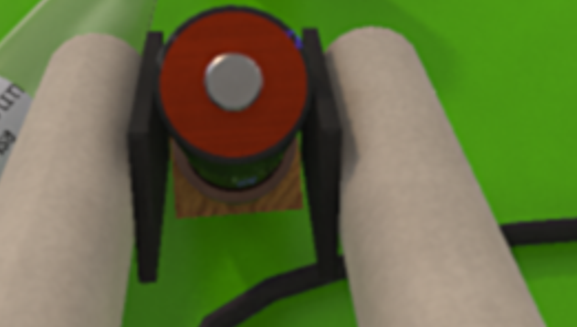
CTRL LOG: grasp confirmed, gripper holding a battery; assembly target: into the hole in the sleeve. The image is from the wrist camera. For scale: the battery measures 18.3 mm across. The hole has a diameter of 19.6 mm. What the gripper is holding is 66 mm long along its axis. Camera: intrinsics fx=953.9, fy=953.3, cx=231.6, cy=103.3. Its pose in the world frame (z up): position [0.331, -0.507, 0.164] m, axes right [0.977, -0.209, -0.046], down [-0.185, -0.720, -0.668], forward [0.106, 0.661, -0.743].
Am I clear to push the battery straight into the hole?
Yes. It's lined up and straight, so guide it straight in.

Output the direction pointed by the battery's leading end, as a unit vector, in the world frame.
[0.09, 0.56, -0.82]

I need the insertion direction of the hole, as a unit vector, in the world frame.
[0.09, 0.56, -0.82]
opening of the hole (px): (234, 140)
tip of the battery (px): (234, 136)
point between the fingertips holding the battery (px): (233, 93)
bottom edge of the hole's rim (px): (234, 192)
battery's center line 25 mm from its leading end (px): (234, 121)
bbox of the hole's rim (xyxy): [182, 88, 286, 192]
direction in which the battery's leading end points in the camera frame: [0.00, 0.13, 0.99]
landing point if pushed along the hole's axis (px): (234, 140)
